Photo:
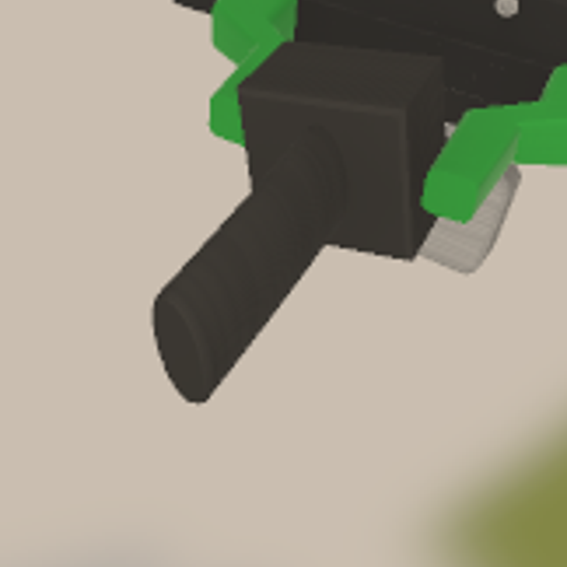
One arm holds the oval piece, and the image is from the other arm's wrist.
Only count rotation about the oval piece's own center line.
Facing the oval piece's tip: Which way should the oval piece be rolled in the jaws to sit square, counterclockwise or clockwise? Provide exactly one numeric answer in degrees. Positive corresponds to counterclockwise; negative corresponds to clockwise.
-12
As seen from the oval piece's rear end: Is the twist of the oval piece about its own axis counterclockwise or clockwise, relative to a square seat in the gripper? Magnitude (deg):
clockwise, 12 degrees
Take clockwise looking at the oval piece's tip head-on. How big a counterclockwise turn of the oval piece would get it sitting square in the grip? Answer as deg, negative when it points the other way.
-12
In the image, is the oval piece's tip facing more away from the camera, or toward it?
toward
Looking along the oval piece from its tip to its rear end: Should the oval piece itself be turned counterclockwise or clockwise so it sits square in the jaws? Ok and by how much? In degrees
clockwise, 12 degrees
